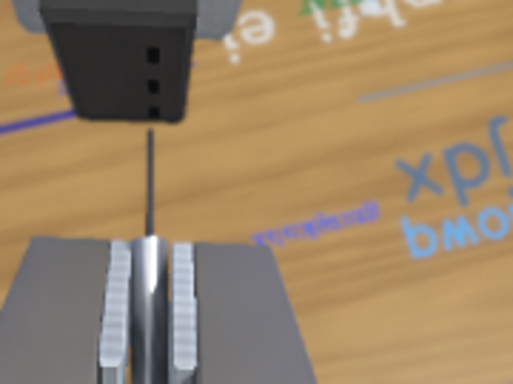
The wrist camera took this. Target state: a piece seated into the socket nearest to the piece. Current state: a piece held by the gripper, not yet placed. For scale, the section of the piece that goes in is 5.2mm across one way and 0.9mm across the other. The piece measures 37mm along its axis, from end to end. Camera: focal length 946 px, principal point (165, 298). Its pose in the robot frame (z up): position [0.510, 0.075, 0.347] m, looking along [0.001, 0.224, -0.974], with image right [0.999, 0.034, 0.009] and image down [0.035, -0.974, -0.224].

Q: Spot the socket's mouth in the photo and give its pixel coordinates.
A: (153, 55)
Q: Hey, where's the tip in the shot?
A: (150, 133)
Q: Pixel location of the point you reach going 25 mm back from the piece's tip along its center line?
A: (148, 353)
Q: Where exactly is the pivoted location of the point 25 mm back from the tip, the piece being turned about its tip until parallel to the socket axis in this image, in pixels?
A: (142, 353)
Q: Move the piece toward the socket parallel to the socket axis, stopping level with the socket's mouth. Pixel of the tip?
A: (153, 52)
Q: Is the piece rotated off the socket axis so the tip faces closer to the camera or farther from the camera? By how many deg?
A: Closer, 1°
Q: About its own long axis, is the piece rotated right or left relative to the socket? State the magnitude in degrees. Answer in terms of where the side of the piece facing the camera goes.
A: Hard to tell from this view: probably between 8° left and 21° right. A closer look or another angle would help.
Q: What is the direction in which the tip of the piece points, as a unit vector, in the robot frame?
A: [-0.03, 0.98, 0.18]
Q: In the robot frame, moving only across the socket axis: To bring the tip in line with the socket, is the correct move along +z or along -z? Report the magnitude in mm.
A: -z, 1.1 mm
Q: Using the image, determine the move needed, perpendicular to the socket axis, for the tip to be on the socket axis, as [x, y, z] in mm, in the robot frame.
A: [-0.1, 0.2, -1.1]
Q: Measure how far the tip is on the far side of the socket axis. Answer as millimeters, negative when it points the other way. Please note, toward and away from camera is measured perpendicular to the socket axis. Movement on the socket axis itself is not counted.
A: -1.1
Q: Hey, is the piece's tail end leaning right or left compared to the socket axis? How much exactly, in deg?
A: Right, 2°
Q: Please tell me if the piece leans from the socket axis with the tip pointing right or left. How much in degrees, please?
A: Left, 2°
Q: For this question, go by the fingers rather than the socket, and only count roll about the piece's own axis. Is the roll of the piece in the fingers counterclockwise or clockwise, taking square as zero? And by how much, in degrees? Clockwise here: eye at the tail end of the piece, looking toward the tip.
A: Hard to tell from this view: somewhere between 21° clockwise and 8° counterclockwise. A closer look or another angle would help.
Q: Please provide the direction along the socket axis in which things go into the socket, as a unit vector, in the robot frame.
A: [0.00, 0.99, 0.15]
